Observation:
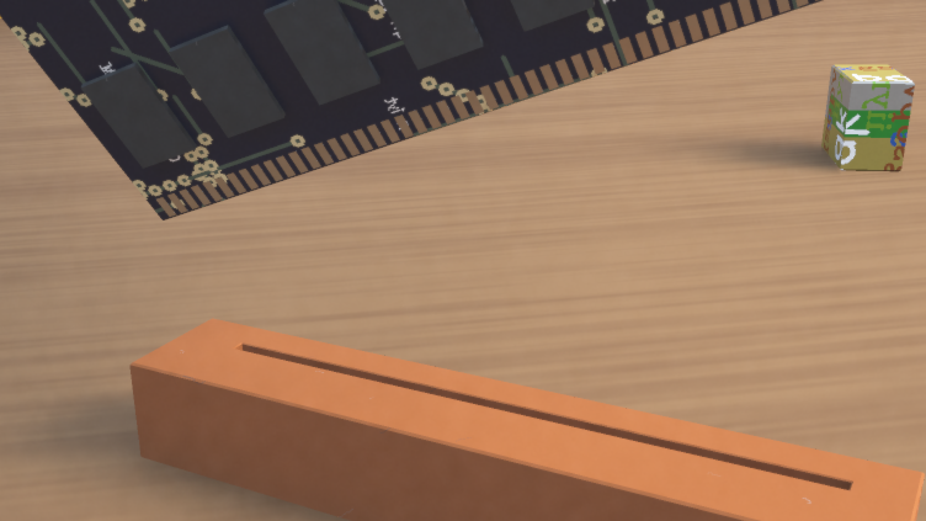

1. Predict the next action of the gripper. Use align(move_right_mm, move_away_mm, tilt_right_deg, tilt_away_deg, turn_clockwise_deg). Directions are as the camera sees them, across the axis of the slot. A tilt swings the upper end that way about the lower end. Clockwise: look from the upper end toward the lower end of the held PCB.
align(6.2, -0.8, 23, 23, 19)
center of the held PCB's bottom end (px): (457, 119)
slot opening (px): (500, 405)
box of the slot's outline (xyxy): [242, 345, 836, 486]
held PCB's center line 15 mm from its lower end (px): (409, 26)
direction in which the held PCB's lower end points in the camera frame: [0.44, 0.65, 0.62]
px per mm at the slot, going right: 7.0
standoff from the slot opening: 41 mm
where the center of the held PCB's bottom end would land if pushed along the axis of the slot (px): (457, 402)
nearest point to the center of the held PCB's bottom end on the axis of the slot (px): (505, 120)
